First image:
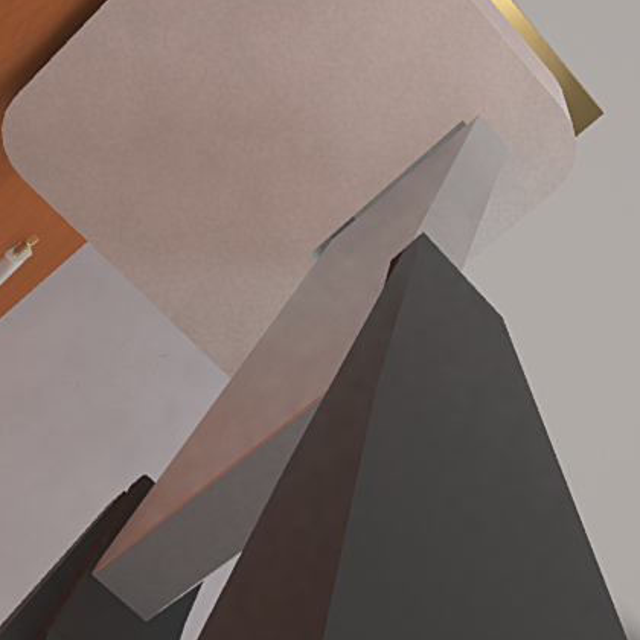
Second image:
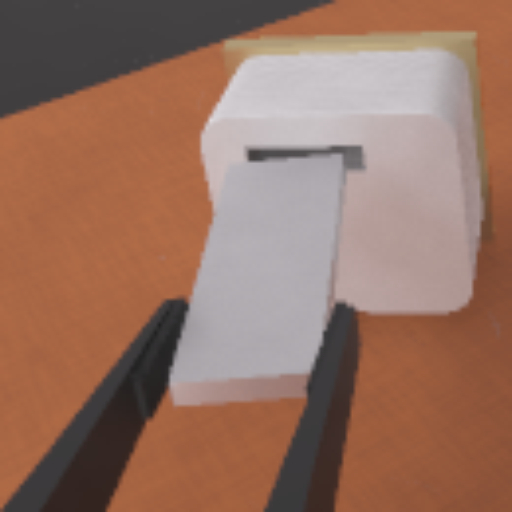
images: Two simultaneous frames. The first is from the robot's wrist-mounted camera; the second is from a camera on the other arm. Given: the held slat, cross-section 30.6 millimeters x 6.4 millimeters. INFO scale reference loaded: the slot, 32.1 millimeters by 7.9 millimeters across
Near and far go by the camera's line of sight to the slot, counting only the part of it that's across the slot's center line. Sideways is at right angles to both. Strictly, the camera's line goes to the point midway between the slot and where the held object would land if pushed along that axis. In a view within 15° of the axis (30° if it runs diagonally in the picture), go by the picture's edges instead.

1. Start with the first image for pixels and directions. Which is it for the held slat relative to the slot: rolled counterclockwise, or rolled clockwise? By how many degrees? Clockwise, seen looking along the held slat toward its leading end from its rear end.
0°
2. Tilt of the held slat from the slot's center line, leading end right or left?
right
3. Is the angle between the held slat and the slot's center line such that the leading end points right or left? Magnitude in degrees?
right, 4°
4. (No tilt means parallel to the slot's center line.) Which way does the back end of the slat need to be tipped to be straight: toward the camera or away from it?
The back end needs to be tipped toward the camera.
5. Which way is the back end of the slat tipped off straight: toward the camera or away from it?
The back end is tipped away from the camera.
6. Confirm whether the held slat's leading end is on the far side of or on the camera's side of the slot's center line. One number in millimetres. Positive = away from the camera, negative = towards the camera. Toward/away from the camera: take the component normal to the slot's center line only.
-3.7
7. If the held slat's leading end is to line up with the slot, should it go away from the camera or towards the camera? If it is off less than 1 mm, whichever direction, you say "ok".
away
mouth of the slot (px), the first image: (401, 208)
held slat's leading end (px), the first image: (417, 195)
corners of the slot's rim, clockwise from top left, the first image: (309, 254), (462, 119), (497, 159), (343, 290)
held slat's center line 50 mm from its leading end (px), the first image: (330, 345)
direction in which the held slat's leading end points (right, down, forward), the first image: [0.13, -0.43, 0.89]
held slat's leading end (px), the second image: (287, 168)
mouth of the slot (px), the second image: (305, 159)
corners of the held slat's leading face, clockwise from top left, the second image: (228, 163), (343, 153), (346, 173), (232, 183)
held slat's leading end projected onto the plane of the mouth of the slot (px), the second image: (290, 161)
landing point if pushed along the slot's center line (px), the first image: (419, 189)
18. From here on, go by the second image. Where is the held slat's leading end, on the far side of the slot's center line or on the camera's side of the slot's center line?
far side
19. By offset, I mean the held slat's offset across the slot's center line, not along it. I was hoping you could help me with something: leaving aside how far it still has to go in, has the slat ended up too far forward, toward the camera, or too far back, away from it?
back
